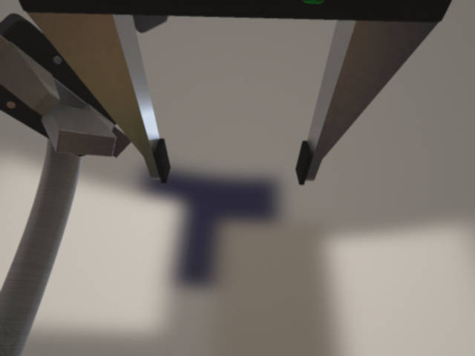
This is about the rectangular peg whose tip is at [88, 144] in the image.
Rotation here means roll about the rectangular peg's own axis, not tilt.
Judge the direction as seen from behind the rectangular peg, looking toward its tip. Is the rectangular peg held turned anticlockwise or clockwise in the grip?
Clockwise

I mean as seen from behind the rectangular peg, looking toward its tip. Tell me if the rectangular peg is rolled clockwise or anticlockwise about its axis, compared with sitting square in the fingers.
Clockwise
